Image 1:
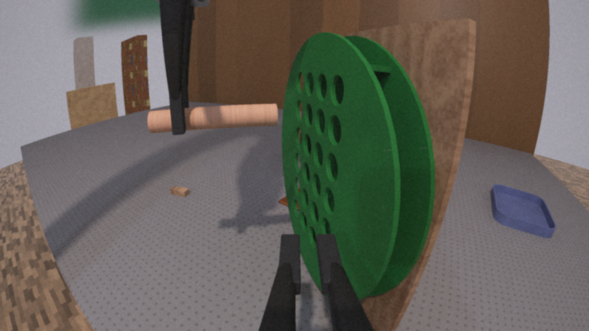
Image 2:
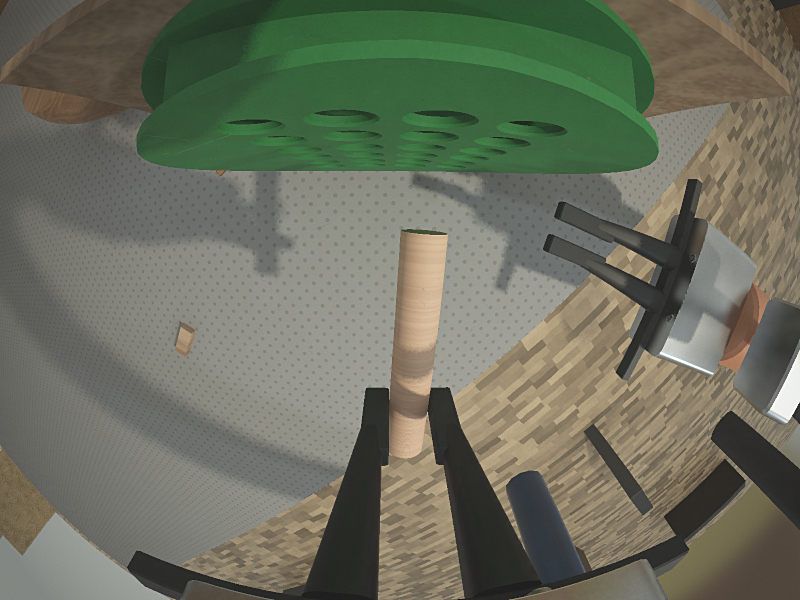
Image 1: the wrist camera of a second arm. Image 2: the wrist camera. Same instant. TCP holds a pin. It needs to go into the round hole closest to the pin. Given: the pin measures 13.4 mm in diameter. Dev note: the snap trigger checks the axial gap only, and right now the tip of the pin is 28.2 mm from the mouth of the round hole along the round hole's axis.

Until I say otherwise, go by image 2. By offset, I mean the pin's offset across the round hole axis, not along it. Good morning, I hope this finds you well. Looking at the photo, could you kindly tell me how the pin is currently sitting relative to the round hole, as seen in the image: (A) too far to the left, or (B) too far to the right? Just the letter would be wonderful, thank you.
A
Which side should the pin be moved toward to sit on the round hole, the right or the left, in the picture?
right
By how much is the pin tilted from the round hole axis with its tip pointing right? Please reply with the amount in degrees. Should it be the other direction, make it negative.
3
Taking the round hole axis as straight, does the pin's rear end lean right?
No
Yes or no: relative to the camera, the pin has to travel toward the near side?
No
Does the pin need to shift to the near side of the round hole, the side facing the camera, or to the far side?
far
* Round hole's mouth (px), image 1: (319, 121)
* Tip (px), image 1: (275, 114)
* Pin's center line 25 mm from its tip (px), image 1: (234, 116)
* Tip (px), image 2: (424, 231)
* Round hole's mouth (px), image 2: (429, 136)
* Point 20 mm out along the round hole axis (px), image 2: (428, 203)
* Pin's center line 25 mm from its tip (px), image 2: (417, 315)
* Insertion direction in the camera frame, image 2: [0.01, -0.95, -0.30]
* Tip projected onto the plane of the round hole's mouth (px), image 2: (425, 133)
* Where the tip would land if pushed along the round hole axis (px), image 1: (319, 113)
